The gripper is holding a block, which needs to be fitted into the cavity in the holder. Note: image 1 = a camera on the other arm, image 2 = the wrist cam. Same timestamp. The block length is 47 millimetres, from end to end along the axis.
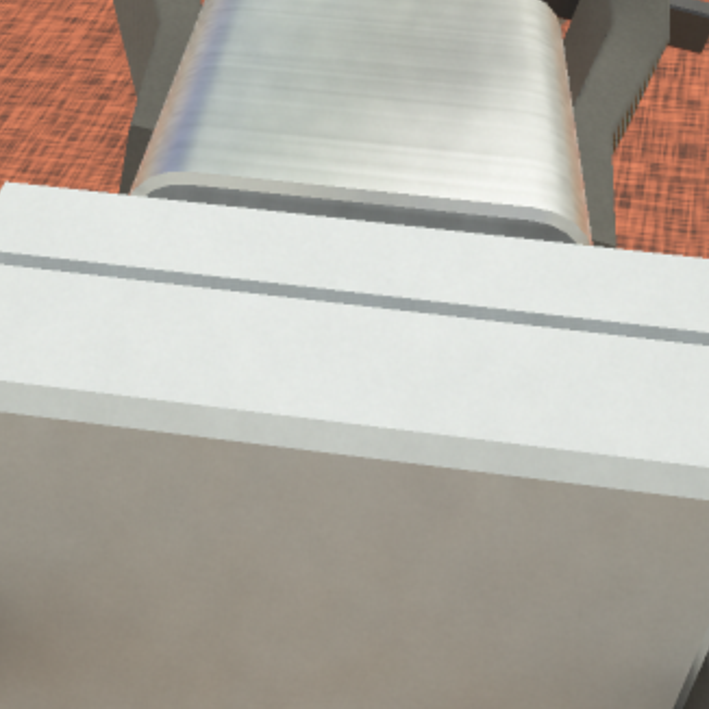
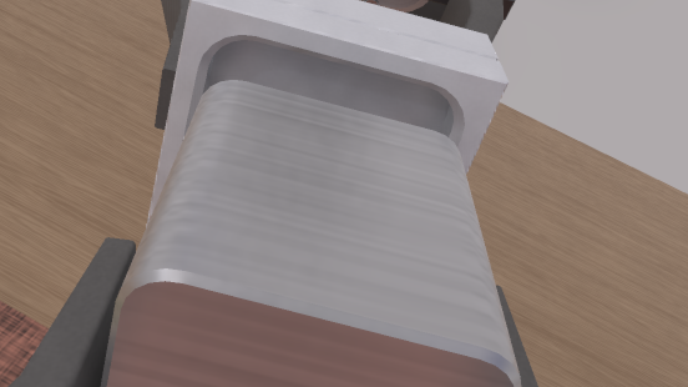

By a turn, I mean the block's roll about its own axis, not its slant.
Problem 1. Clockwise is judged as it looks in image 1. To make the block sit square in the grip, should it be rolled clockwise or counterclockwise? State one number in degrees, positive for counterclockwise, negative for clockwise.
-9.9
